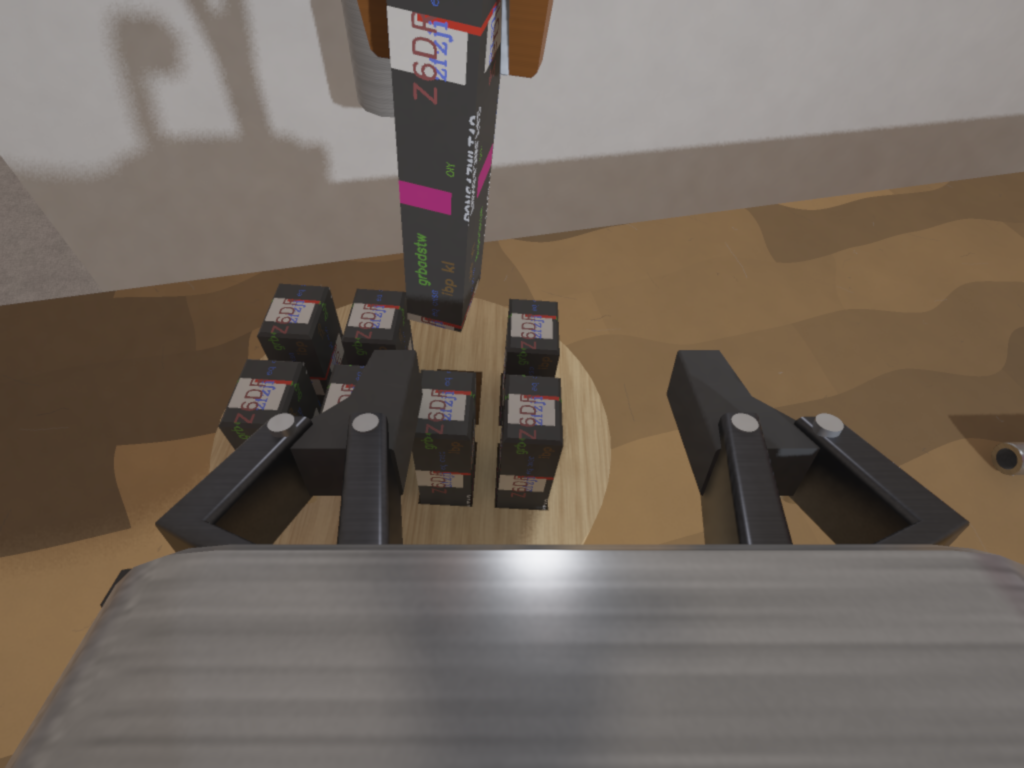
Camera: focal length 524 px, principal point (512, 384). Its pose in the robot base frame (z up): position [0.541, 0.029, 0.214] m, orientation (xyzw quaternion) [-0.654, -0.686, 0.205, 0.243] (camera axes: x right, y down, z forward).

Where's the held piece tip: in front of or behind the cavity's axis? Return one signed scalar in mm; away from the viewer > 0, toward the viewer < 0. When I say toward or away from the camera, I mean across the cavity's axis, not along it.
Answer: 2
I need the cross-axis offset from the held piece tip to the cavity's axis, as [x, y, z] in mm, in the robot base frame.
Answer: [1.2, 2.5, 0.0]
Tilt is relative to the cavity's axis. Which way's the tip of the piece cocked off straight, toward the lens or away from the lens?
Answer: Away
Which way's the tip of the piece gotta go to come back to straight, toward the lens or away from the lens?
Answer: Toward
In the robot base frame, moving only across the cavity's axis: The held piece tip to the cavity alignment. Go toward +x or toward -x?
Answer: +x
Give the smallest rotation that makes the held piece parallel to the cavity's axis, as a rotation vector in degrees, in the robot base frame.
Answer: [3, -3, 0]
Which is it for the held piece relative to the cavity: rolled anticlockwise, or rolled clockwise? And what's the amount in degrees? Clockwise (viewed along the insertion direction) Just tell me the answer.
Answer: Clockwise, 10 deg
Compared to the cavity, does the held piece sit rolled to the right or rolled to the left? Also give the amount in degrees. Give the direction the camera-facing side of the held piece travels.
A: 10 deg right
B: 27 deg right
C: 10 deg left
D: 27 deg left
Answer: C
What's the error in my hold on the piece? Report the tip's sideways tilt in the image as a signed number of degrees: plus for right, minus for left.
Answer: -3°
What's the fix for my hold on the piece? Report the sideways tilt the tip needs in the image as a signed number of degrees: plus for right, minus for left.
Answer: 3°
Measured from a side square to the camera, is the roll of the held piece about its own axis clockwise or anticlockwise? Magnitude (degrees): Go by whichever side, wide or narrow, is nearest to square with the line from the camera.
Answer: Clockwise, 15 deg
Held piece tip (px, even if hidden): (445, 300)
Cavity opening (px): (457, 395)
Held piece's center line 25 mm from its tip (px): (447, 223)
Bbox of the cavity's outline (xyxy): [429, 369, 482, 424]
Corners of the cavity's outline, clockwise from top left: (437, 369), (482, 371), (478, 424), (429, 422)
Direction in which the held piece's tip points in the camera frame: [-0.12, 0.55, 0.83]
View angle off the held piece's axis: 42 deg
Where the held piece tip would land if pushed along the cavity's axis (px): (449, 392)
